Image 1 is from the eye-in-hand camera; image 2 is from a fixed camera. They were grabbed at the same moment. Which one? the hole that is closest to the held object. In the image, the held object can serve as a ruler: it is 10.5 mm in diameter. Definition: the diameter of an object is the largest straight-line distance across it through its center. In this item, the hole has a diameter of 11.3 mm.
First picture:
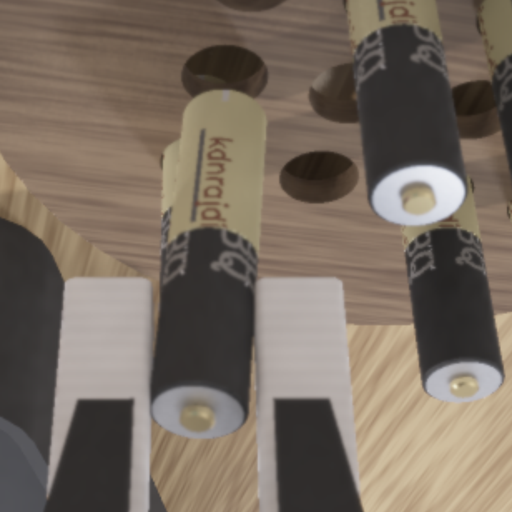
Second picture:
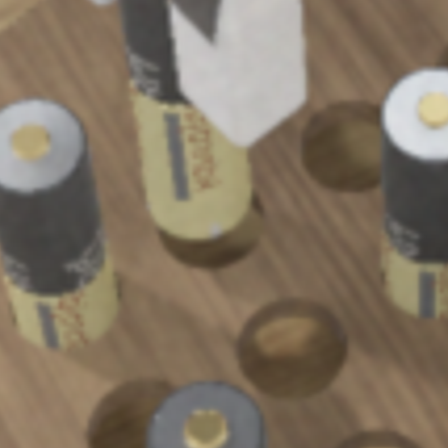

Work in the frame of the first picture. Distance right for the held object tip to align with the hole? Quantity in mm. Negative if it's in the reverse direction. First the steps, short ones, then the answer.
Tip at [225, 118], hole at [224, 76]
Gap along the axis ≈ 6.4 mm
Pushed straight in, it lands at [224, 82]
Its miss has a component of 0.3 px left
Scale that way ≈ 7.75 px/mm
Offset = 0.3 / 7.75 = 0.0 mm
Final answer: 0.0

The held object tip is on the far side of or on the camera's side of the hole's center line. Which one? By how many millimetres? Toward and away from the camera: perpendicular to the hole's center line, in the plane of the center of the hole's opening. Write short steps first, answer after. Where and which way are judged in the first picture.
The first picture: tip at [225, 118], hole at [224, 76]
The second picture: tip at [199, 196], hole at [211, 221]
Let g be the gap along the axis, d the offset away from the first picture's camera, and s the offset to the right in the first picture
s ≈ 0.0 mm
In the first picture it looks 5.2 mm out along the axis: 0.7 g + 0.71 d = 5.2
In the second picture it looks 2.6 mm out along the axis: 0.48 g - 0.5 d - 0.73 s = 2.6
Solving: g = 6.4 mm, d = 1.0 mm
Final answer: Far side, 1.0 mm

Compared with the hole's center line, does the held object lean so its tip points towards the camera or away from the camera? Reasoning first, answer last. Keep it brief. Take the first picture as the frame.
If it were straight, the held object would be seen about 46° from end-on
It's seen about 43° from end-on
Its rear end leans 46 - 43 = 3° towards the camera, so its tip points away from the camera
Final answer: Away

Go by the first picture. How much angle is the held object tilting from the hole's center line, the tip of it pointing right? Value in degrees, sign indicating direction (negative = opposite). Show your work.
Tip at [225, 118]
30 mm back along its center line: [207, 305]
If it were straight, that would be at [228, 315]
The difference has a component of 20.2 px left
At about 9.05 px/mm, that's 20.2 / 9.05 = 2.2 mm
Its rear end leans asin(2.2 / 30) = 4° that way, so its tip points right
Final answer: 4
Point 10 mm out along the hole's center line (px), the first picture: [225, 133]
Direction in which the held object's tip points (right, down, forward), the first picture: [0.07, -0.73, 0.68]
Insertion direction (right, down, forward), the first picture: [0.00, -0.76, 0.65]
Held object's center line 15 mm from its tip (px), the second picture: [188, 111]
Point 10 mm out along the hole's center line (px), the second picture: [205, 174]
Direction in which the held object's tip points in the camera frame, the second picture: [-0.01, 0.67, 0.74]
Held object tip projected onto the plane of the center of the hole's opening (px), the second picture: [203, 226]
